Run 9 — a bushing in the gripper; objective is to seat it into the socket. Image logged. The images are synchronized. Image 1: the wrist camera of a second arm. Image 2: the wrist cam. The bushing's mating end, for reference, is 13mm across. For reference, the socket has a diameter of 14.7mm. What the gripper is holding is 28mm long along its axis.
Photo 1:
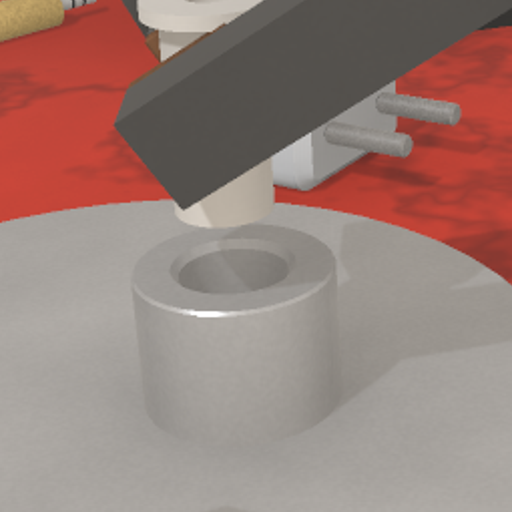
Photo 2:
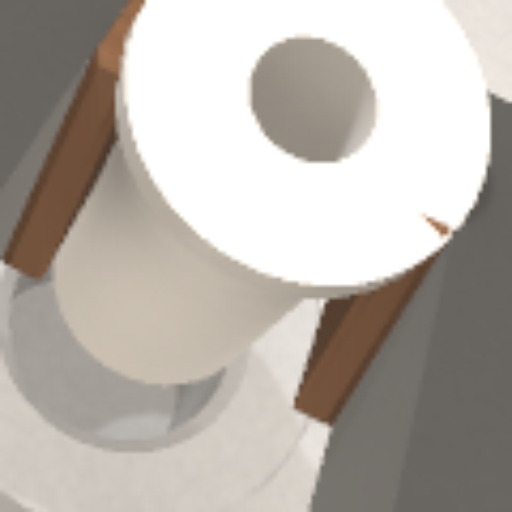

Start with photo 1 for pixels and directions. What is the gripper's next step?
It's lined up and straight, so slide it straight in.
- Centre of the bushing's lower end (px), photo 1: (224, 207)
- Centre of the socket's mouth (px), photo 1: (233, 265)
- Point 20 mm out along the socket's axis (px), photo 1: (221, 123)
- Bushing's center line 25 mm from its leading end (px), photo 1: (210, 21)
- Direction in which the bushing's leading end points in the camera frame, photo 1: [0.05, 0.93, 0.36]
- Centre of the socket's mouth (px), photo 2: (125, 322)
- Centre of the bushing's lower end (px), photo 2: (160, 278)
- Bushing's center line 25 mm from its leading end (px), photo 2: (291, 125)
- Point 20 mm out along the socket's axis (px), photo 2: (210, 222)
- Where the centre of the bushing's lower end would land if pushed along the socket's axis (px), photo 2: (128, 316)
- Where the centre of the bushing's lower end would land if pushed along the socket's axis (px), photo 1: (229, 265)
